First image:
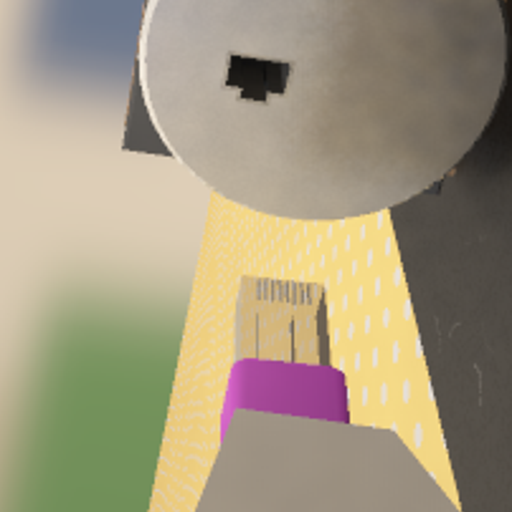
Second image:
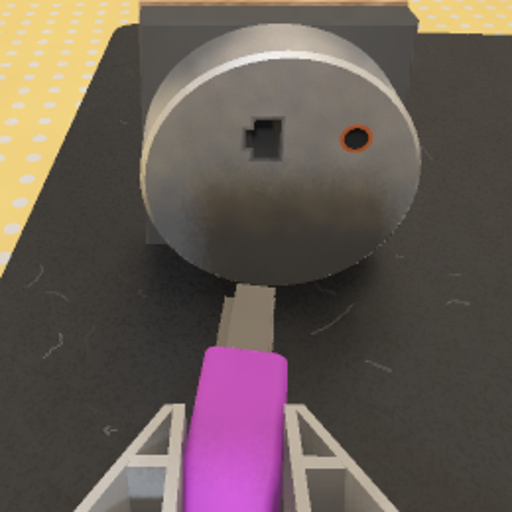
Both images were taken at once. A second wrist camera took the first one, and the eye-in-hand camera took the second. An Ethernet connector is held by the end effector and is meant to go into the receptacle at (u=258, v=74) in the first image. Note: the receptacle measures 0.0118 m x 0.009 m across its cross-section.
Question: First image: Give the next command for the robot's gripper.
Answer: Tilt the Ethernet connector's back end 3 degrees right and 11 degrees toward the camera, pivoting on its tip. Turn it 2 degrees clockwise, as seen from its back end. Move the Ethernet connector 8.2 mm toward the camera. Then slide it straight in.
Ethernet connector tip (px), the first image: (279,294)
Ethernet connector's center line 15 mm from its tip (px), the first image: (282,392)
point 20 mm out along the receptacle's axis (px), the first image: (262,125)
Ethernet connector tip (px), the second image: (255,309)
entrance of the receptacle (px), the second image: (267,139)
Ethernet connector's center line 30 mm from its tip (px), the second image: (234,470)
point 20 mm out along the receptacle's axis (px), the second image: (276,186)
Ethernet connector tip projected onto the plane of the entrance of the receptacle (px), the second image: (236,147)
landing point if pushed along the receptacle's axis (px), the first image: (263,111)
